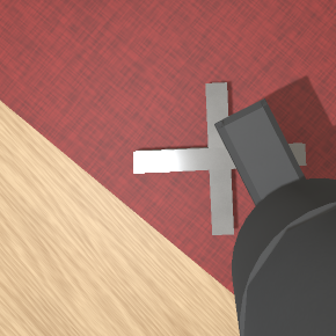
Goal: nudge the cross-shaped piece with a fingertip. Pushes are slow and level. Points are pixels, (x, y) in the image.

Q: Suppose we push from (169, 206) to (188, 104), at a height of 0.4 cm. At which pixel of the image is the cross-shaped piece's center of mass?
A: (219, 157)

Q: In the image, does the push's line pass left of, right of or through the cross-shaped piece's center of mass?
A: Left of it

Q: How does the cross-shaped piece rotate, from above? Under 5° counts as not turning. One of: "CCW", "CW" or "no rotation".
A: CW
